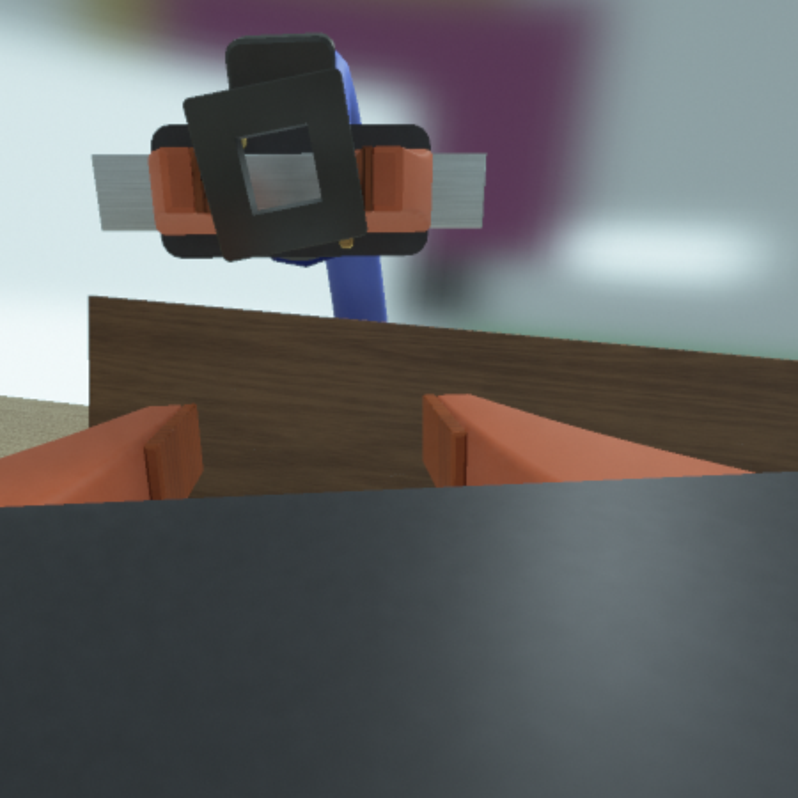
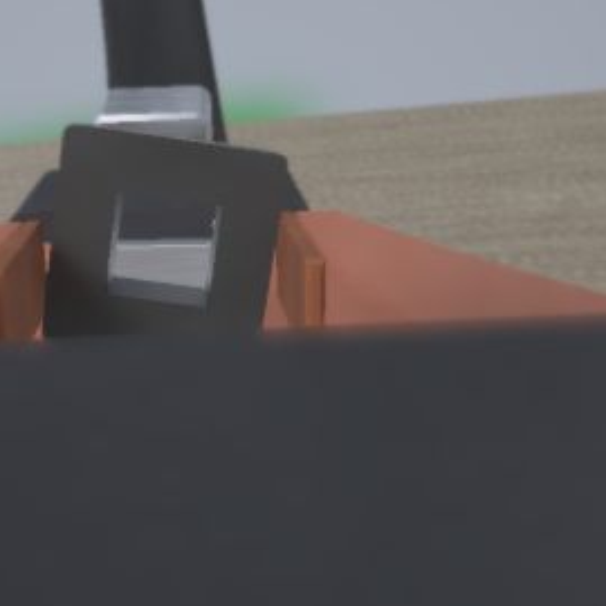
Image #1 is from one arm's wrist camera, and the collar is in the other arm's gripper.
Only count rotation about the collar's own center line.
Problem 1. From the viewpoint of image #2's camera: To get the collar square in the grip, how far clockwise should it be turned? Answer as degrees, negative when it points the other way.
-10

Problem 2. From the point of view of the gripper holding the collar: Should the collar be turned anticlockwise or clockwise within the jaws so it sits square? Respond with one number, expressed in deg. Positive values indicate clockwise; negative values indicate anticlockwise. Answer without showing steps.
-10

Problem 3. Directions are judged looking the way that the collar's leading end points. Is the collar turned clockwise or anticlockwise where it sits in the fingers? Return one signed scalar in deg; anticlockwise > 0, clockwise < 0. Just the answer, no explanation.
-10
